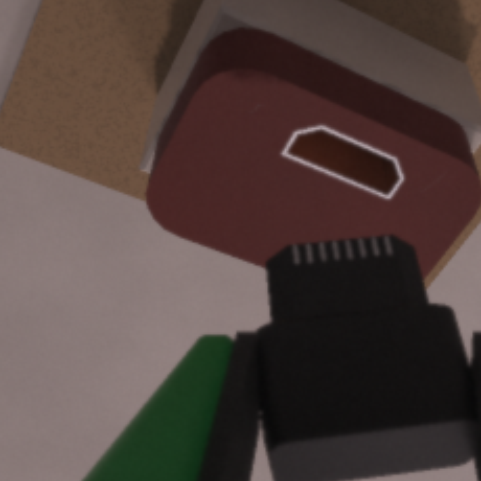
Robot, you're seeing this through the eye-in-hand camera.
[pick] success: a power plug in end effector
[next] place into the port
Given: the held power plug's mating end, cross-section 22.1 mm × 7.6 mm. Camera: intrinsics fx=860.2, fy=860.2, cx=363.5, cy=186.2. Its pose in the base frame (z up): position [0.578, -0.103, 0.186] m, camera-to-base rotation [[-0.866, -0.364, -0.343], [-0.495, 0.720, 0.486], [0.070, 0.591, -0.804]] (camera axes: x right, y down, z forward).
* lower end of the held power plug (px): (340, 256)
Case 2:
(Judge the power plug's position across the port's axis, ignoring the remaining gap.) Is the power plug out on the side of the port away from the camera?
No
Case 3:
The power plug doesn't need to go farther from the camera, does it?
Yes, it does.
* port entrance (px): (348, 160)
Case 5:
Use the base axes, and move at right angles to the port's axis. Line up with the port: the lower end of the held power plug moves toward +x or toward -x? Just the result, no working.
-x
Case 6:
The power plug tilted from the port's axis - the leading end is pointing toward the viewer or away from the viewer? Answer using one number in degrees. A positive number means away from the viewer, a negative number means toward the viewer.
-6.8
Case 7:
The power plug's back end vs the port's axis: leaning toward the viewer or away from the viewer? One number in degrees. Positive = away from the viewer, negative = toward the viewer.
6.8
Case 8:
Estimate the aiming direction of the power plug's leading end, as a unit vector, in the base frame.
[0.13, -0.06, -0.99]
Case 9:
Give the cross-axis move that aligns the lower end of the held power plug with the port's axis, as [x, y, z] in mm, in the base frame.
[-7.0, 6.0, 0.0]
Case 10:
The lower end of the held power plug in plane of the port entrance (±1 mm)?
no
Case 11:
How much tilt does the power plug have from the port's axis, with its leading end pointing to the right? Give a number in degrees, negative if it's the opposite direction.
-4.3
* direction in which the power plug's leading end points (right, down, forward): [-0.15, -0.67, 0.72]
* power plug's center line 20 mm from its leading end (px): (360, 368)
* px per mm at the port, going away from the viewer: 4.4
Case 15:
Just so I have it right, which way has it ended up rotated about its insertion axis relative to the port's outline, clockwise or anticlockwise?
Anticlockwise
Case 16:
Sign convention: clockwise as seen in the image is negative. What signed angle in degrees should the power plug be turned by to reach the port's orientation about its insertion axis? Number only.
-29.5
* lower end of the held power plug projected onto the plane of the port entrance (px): (330, 121)
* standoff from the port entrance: 37.6 mm
